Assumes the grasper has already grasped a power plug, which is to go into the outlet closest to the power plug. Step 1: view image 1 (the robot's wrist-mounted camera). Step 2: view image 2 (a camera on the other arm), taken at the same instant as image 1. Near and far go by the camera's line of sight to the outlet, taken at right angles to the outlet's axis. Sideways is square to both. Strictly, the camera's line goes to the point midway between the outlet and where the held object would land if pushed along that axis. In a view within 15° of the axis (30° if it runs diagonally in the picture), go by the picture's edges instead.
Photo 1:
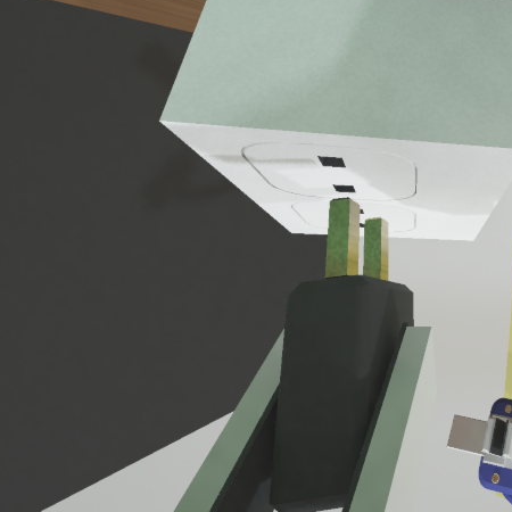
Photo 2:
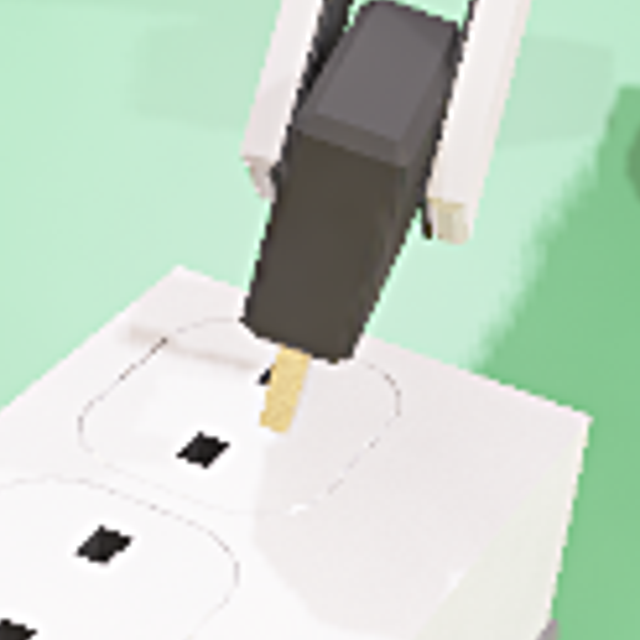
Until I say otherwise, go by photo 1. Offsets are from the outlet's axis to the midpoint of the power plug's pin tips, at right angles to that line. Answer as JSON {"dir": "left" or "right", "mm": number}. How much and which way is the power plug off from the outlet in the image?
{"dir": "right", "mm": 6.3}

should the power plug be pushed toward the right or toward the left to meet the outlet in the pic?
toward the left

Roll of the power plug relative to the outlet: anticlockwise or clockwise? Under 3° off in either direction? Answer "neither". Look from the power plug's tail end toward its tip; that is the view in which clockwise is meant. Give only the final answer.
anticlockwise

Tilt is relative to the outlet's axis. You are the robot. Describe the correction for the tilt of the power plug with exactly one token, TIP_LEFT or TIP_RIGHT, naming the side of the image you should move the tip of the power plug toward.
TIP_RIGHT

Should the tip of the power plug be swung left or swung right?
It should be swung right.

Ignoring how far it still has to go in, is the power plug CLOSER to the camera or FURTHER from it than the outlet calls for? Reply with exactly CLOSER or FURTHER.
CLOSER
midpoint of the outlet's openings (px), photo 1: [338, 176]
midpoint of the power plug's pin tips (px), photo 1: [362, 210]
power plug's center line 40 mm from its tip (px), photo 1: [356, 426]
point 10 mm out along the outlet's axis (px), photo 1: [330, 220]
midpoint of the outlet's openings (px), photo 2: [243, 412]
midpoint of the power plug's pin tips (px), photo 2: [299, 374]
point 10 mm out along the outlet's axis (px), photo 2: [251, 349]
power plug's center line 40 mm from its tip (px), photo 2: [373, 119]
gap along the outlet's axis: 7.8 mm
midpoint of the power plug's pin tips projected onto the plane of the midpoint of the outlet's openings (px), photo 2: [292, 424]
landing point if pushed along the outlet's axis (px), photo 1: [368, 176]

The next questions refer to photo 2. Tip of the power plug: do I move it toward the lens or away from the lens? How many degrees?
Toward the lens, 3°

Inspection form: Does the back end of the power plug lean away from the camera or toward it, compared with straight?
The back end leans 3° toward the camera.
